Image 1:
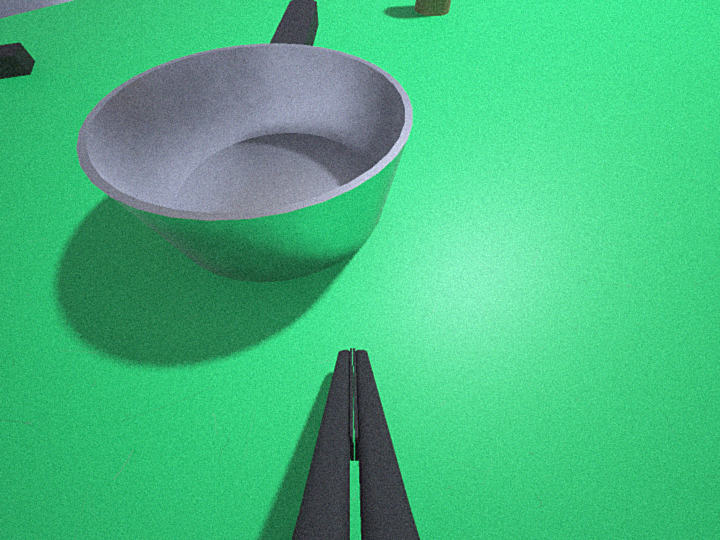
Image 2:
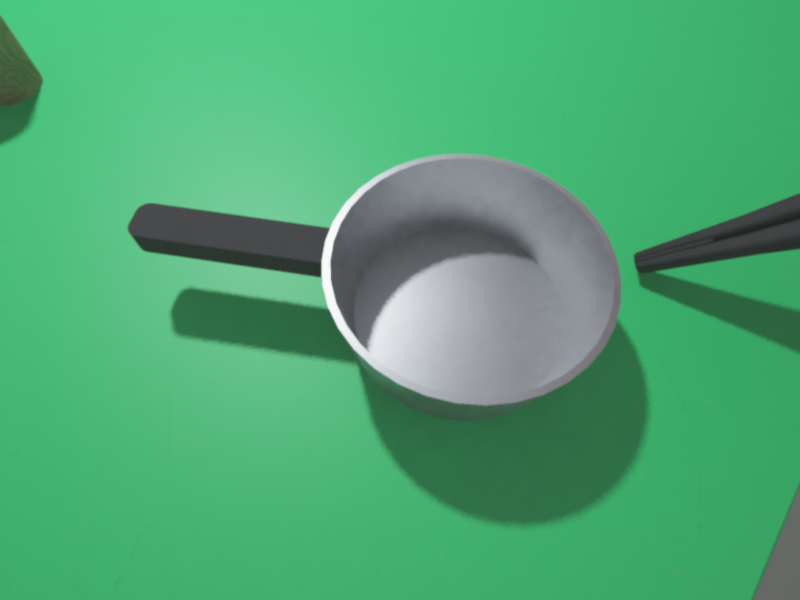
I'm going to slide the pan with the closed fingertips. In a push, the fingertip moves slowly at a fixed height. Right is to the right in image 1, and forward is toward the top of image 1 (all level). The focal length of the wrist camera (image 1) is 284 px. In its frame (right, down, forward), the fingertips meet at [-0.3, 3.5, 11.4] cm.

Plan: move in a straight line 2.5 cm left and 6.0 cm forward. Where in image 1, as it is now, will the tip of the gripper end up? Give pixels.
[306, 239]

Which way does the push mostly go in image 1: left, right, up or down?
up

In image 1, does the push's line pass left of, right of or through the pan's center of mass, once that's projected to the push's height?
Through it

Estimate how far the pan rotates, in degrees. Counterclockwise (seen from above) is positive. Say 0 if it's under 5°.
0
